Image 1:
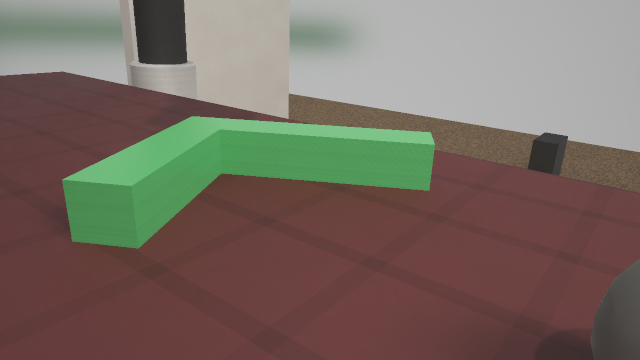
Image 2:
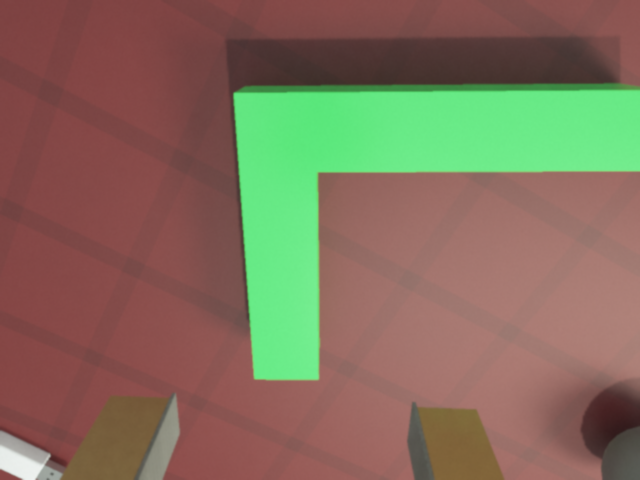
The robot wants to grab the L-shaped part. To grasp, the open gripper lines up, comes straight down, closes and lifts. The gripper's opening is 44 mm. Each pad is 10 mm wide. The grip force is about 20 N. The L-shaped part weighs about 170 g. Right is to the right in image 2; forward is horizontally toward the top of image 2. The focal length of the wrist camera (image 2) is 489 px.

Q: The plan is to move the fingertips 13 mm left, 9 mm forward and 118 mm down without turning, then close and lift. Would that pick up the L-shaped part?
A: Yes
